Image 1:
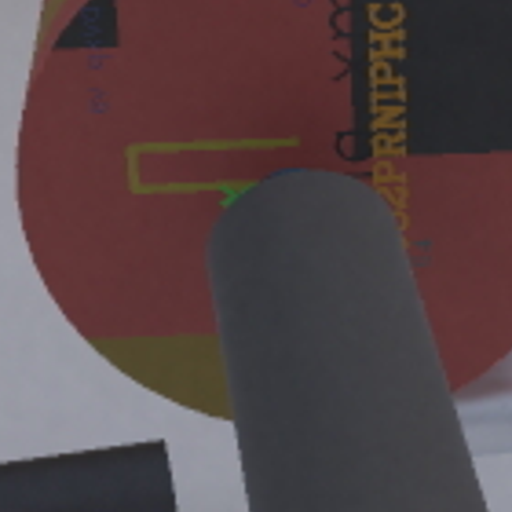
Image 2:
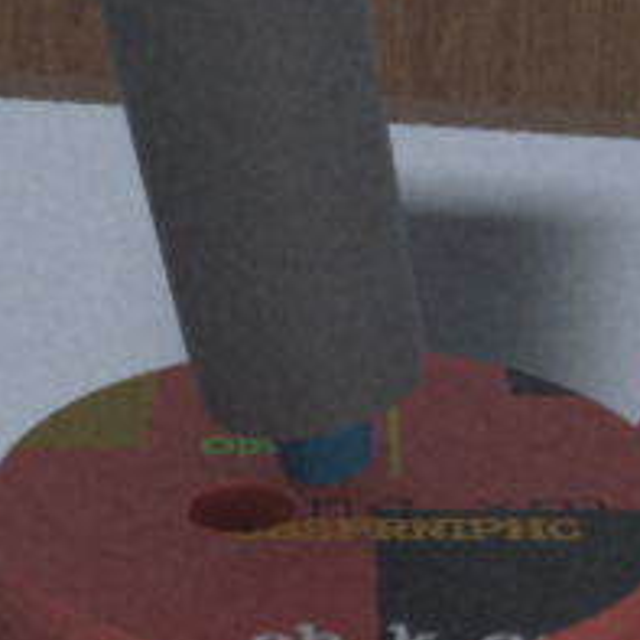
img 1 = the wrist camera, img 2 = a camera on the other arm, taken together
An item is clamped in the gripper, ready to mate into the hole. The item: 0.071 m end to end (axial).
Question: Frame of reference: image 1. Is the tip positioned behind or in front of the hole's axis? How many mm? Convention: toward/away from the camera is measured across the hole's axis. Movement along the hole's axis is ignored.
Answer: 5.7 mm in front

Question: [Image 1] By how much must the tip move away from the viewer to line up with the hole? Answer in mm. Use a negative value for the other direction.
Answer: +5.7

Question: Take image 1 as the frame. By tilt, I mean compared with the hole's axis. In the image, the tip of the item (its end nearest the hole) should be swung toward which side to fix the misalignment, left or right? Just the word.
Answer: right

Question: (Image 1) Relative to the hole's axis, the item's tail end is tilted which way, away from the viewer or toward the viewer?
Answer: away
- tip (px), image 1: (291, 200)
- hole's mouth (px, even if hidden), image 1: (350, 252)
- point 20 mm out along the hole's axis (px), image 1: (359, 377)
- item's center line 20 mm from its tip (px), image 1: (329, 359)
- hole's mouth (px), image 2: (242, 504)
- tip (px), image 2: (328, 456)
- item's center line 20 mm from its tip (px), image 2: (274, 195)
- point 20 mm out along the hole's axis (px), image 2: (237, 218)
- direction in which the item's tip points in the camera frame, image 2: [0.17, 0.87, 0.47]
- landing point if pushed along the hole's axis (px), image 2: (328, 473)
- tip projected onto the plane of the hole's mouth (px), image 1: (291, 193)
